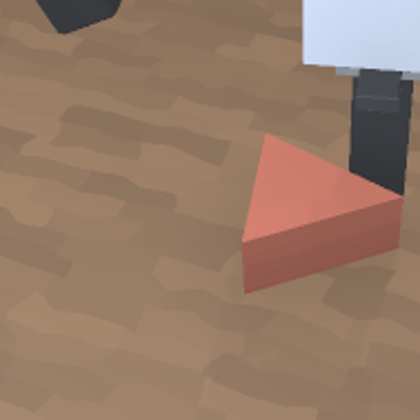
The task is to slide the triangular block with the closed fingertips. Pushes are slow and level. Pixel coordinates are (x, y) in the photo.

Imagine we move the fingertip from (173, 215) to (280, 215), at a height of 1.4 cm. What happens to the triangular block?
It slides along with almost no turn.
